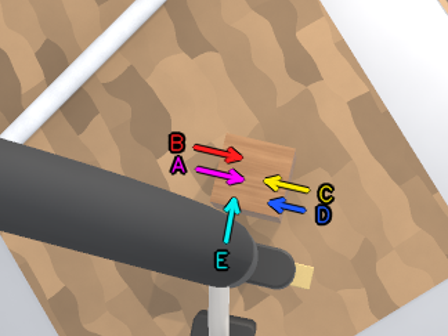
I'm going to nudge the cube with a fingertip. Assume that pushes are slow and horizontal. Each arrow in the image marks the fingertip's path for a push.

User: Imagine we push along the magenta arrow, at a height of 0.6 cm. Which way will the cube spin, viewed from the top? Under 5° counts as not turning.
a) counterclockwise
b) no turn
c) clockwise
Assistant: b

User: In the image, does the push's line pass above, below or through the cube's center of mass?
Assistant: Through it

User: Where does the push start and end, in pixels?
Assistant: From (197, 169) to (241, 179)
